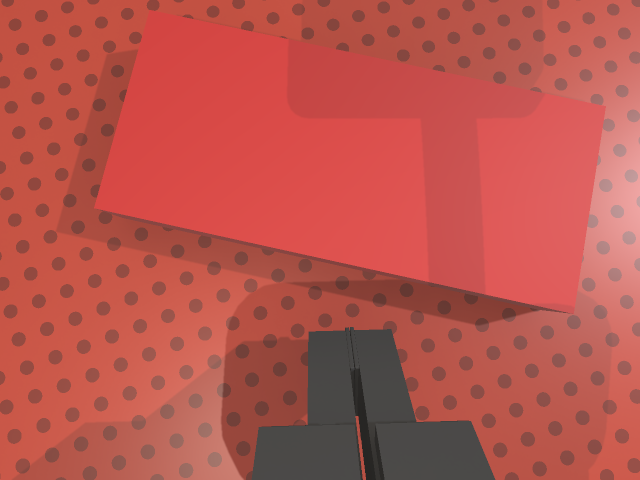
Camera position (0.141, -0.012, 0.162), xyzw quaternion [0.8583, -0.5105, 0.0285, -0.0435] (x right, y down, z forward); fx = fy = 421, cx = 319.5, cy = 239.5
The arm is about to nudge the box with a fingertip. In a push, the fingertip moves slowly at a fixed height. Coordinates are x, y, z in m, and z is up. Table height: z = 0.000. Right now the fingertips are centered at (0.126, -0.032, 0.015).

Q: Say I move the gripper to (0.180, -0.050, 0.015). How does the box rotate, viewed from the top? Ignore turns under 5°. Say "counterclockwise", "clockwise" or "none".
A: counterclockwise

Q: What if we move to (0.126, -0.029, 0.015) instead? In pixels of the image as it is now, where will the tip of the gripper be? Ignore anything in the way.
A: (340, 345)

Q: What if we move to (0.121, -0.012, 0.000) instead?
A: (291, 330)
